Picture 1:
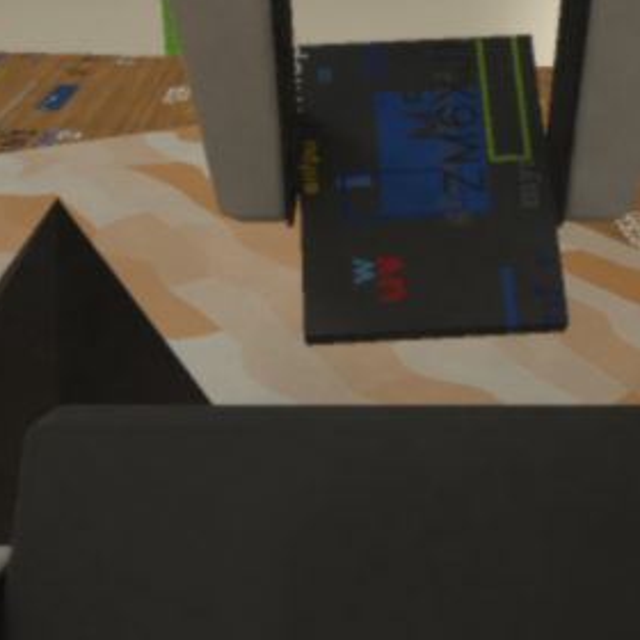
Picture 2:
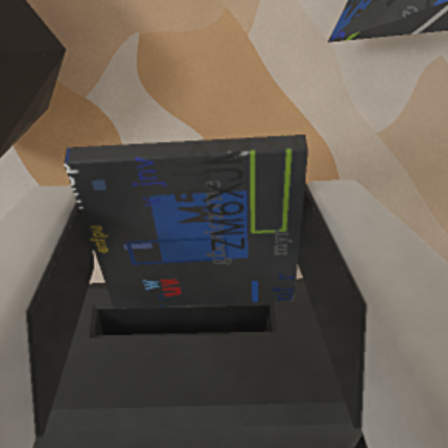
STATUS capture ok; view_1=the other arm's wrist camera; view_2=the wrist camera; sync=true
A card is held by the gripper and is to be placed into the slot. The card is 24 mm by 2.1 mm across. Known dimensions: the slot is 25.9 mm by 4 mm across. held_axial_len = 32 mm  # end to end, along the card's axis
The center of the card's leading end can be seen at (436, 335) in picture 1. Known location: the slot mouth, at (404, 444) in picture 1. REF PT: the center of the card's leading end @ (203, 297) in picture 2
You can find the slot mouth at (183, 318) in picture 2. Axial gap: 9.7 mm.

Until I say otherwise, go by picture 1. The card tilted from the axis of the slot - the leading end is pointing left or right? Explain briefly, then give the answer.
Leading end at (436, 335)
30 mm back along its center line: (414, 61)
If it were straight, that would be at (431, 60)
The difference has a component of 16.7 px left
At about 9.85 px/mm, that's 16.7 / 9.85 = 1.7 mm
Its back end leans asin(1.7 / 30) = 3° that way, so its leading end points right
=> right
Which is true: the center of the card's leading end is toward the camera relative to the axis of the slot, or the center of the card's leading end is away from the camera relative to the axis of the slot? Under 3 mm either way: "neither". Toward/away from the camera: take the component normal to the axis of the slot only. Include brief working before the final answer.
Picture 1: leading end at (436, 335), slot at (404, 444)
Picture 2: leading end at (203, 297), slot at (183, 318)
Let g be the gap along the axis, d the offset away from picture 1's camera, and s the offset to the right in picture 1
s ≈ 3.0 mm
In picture 1 it looks 9.8 mm out along the axis: 0.97 g - 0.25 d = 9.8
In picture 2 it looks 2.4 mm out along the axis: 0.41 g + 0.91 d - 0.08 s = 2.4
Solving: g = 9.7 mm, d = -1.5 mm
=> neither
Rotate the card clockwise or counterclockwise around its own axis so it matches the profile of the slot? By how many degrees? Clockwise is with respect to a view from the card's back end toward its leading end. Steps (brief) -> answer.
Across its leading end, its midline runs from (304, 342) to (567, 328)
Matched to the slot, that would run from (304, 342) to (567, 328)
So it's rolled about 0°
=> 0°
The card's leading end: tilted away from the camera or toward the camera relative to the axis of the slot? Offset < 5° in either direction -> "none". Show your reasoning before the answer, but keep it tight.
Leading end at (436, 335)
30 mm back along its center line: (414, 61)
If it were straight, that would be at (431, 60)
The difference has a component of 0.5 px away from the camera
At about 6.27 px/mm, that's 0.5 / 6.27 = 0.1 mm
Its back end leans asin(0.1 / 30) = 0° that way
=> none
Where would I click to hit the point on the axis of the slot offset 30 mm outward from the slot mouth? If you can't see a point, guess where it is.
(402, 152)
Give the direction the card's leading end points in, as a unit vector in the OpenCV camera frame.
[0.06, 0.94, -0.33]
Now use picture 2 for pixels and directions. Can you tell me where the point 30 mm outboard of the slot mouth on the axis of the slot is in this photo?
(177, 202)
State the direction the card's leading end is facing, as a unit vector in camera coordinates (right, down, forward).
[0.06, 0.71, 0.70]
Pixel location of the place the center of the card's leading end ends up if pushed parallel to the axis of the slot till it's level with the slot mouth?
(203, 328)
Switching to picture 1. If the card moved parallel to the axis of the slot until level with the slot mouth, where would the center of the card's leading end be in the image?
(438, 439)
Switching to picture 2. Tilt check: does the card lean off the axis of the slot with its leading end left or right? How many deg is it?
right, 3°
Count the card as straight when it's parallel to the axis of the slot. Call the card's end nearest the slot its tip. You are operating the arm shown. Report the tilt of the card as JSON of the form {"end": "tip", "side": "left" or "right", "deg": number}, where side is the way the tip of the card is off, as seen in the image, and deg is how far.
{"end": "tip", "side": "right", "deg": 3}
